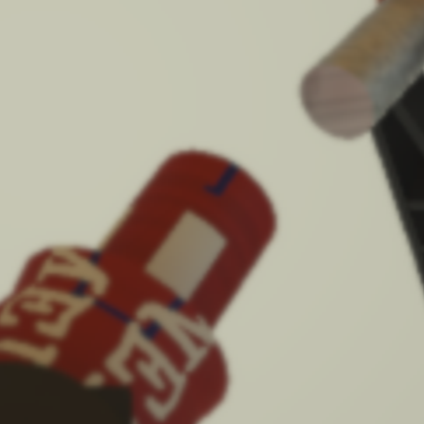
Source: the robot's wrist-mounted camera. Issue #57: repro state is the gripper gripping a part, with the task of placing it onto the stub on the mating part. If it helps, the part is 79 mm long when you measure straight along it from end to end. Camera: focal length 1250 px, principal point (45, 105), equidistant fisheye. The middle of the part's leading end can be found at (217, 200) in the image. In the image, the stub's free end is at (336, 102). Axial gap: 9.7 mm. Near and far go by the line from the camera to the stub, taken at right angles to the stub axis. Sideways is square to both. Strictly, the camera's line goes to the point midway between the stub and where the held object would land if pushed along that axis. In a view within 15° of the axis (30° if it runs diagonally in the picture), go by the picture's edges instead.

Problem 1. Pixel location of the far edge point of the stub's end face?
(314, 124)

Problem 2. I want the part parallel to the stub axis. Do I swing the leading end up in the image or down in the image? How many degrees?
down, 8.4 degrees

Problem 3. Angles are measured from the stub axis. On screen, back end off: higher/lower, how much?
Lower, 8.4°

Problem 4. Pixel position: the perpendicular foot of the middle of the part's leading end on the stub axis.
(285, 154)

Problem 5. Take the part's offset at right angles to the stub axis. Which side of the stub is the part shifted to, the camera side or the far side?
The far side, 11.3 mm.

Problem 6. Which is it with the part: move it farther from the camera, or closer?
Move it closer to the camera, 11.3 mm.

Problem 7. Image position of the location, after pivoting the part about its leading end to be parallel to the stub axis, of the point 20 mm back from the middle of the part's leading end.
(91, 321)

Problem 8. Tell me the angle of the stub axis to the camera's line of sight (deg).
42.6 degrees

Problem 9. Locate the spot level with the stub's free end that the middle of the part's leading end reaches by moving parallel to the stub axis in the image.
(268, 150)

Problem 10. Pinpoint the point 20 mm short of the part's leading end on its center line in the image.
(114, 345)

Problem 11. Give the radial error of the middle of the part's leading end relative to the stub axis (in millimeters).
11.4 mm
